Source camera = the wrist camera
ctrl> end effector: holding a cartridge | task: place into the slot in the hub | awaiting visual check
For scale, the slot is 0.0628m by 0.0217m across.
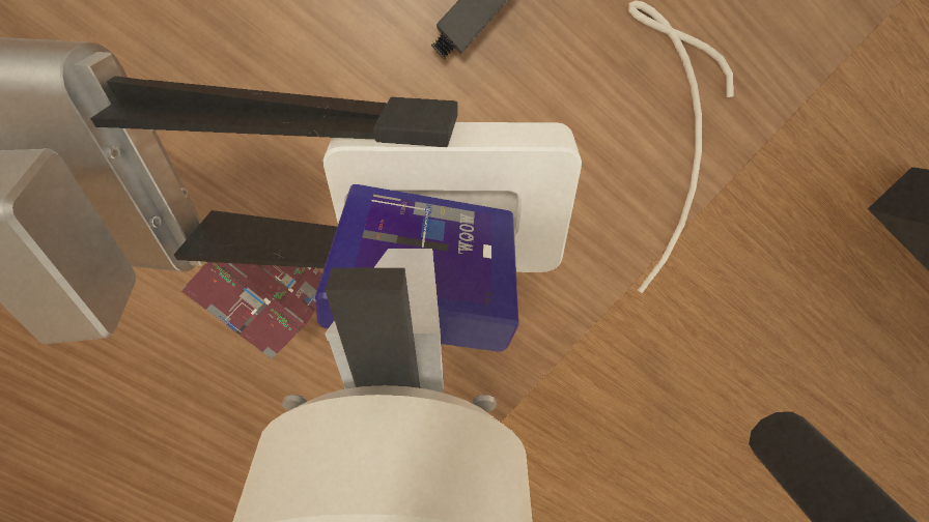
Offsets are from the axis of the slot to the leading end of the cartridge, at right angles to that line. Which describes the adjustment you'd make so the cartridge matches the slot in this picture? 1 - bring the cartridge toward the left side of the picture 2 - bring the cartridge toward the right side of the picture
2
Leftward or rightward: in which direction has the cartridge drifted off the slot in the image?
Leftward
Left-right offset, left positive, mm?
1 mm
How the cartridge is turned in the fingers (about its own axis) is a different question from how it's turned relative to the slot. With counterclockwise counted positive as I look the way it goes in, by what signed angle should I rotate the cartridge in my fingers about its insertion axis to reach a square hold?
11°
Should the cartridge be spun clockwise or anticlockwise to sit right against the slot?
anticlockwise
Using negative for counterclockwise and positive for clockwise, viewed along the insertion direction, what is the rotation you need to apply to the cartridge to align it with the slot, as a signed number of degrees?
-11°
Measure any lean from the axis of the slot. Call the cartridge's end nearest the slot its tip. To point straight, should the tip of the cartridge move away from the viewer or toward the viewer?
away
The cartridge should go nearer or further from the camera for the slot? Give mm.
Further, 3 mm.
